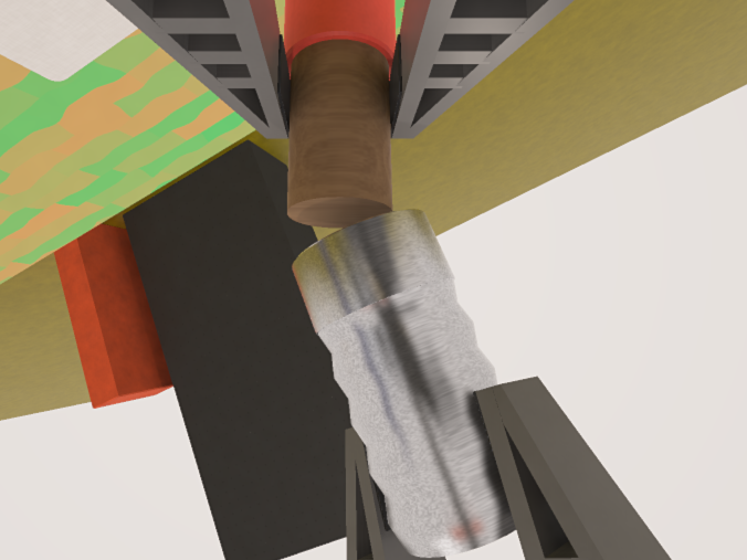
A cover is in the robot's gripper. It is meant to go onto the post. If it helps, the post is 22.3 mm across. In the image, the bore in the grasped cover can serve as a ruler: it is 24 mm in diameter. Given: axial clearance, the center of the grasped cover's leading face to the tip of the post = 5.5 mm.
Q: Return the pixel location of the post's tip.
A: [339, 214]

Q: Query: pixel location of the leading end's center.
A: [359, 242]

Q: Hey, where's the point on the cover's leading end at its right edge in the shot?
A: [424, 217]

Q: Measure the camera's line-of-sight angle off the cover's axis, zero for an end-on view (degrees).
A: 76°

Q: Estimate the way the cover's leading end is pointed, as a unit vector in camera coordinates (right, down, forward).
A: [-0.36, -0.90, 0.26]

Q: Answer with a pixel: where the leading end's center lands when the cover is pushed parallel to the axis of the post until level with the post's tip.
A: [358, 217]

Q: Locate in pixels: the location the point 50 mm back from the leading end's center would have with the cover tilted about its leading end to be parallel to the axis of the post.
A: [361, 499]

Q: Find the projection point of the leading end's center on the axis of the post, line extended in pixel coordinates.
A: [339, 239]

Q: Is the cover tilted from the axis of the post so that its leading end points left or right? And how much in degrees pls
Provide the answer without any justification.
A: left, 21°

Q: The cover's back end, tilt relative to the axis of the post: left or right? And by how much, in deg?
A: right, 21°

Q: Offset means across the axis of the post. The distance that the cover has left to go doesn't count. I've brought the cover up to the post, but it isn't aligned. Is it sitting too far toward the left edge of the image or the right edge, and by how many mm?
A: The right edge, 4 mm

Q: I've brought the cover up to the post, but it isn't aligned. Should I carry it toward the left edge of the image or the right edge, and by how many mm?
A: The left edge, 4 mm

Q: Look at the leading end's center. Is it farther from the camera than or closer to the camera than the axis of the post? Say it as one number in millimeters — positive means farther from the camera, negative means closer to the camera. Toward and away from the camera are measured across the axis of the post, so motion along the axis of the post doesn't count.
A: 3

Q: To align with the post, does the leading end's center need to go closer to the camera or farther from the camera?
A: closer

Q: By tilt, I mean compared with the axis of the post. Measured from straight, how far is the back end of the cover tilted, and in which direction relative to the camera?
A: 2°, toward the camera
